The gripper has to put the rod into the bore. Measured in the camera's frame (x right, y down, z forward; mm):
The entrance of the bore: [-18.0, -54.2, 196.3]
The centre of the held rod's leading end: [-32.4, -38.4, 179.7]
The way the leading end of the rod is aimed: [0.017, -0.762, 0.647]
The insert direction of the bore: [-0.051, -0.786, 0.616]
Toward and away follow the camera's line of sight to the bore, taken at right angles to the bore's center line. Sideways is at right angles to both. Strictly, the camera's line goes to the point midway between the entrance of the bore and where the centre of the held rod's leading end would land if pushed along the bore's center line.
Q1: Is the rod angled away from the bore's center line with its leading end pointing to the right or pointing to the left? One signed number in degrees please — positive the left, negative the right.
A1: -4
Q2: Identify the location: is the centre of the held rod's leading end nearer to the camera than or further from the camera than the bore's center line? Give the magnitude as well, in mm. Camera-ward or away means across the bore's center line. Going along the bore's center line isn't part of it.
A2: Nearer, 1.0 mm
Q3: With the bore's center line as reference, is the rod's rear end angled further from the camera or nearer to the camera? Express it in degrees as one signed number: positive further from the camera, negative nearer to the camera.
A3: -2
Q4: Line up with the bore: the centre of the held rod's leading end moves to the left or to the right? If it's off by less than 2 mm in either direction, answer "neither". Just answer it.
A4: Right
